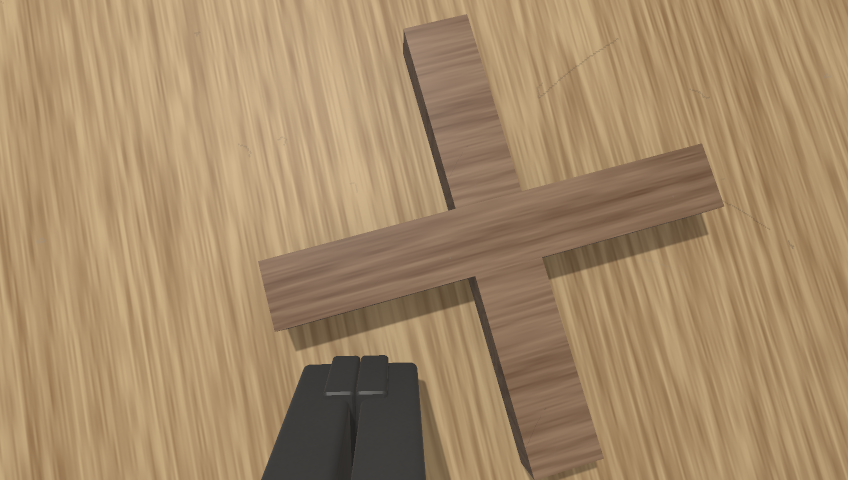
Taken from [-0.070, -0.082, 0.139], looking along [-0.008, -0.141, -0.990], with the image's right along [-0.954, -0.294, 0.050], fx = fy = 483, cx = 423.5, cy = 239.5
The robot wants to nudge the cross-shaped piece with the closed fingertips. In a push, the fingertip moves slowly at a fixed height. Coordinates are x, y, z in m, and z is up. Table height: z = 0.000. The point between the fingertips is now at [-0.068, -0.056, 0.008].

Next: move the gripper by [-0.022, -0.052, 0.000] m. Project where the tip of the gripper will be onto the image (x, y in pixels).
[497, 233]

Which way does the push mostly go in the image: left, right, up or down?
up

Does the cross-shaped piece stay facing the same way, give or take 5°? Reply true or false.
true
